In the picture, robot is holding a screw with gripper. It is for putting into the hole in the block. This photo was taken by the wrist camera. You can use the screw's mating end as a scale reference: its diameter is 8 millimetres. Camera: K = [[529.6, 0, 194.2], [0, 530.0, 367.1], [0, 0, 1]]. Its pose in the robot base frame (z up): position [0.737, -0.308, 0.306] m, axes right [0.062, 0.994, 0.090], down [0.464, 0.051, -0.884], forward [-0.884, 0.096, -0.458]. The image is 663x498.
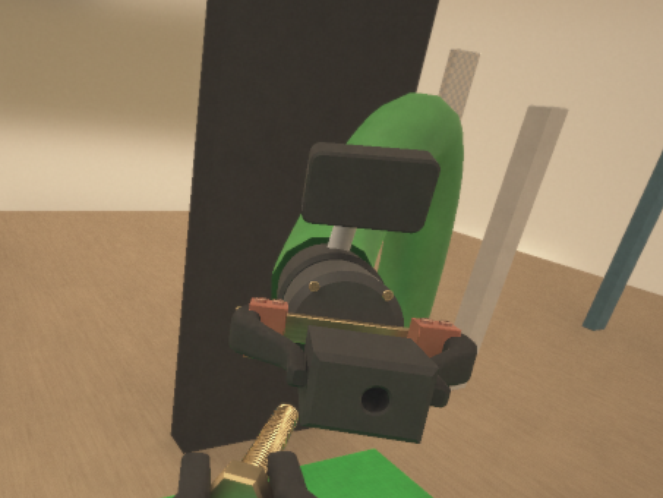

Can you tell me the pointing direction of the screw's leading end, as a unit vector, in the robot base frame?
[-0.89, 0.42, -0.16]
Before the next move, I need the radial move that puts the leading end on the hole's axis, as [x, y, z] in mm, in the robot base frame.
[6.0, 27.9, 5.0]
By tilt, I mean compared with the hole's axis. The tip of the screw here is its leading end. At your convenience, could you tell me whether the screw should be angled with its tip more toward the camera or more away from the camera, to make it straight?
Toward
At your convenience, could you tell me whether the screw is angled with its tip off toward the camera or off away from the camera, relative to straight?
Away
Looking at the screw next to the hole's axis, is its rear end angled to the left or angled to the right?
left
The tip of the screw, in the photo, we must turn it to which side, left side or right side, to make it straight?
left
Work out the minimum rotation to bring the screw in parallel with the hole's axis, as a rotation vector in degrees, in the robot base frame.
[-2, 1, 11]
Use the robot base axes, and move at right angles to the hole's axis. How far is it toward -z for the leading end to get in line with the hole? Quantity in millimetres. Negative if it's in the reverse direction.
-5
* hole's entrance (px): (375, 400)
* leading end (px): (286, 415)
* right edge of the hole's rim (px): (389, 398)
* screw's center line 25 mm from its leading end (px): (268, 446)
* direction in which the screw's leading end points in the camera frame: [0.35, -0.25, 0.90]
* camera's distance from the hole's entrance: 18.4 cm
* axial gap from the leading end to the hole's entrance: 13 mm
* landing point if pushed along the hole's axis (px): (286, 400)
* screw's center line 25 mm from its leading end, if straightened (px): (287, 450)
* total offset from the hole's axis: 29 mm
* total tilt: 12 degrees
